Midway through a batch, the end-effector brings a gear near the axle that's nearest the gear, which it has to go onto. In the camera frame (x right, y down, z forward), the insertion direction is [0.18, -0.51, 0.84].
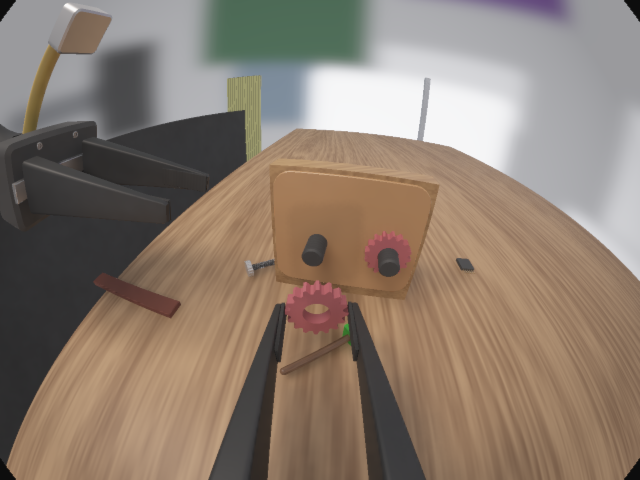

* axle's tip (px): (311, 259)
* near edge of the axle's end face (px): (313, 251)
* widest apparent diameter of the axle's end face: 18 px
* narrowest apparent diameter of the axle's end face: 14 px
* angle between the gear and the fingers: 0 deg
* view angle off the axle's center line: 38 deg
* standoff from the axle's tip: 0.034 m
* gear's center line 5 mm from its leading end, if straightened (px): (314, 311)
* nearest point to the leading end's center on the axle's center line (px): (298, 296)
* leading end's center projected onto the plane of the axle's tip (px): (326, 266)
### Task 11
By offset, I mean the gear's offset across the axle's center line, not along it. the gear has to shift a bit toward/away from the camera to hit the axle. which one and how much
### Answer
toward, 2 mm
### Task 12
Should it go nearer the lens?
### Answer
Yes
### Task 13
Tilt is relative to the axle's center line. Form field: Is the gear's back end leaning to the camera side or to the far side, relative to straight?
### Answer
The back end leans 6° to the camera side.
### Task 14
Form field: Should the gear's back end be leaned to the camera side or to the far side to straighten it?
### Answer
The back end should be leaned 6° to the far side.
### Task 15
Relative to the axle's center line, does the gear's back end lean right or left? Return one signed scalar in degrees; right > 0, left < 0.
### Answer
10
